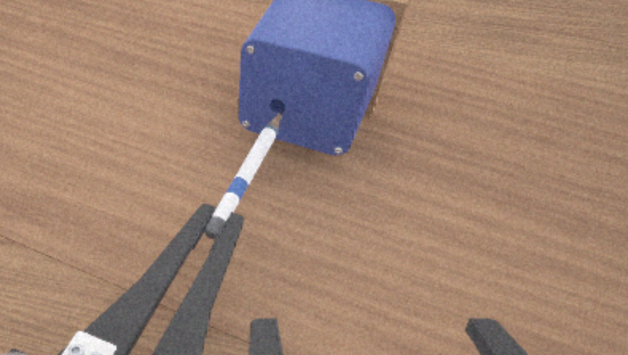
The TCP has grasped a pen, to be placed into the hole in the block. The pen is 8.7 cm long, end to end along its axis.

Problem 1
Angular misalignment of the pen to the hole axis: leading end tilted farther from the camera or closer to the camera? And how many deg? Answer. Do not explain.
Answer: closer, 3°
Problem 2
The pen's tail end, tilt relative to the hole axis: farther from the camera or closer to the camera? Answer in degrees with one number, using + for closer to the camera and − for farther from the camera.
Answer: -3
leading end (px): (282, 110)
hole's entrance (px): (277, 106)
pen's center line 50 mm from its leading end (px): (243, 177)
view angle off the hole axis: 41°
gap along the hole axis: 0 mm
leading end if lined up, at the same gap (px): (277, 106)
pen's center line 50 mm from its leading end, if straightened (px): (246, 175)
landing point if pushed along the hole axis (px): (282, 110)
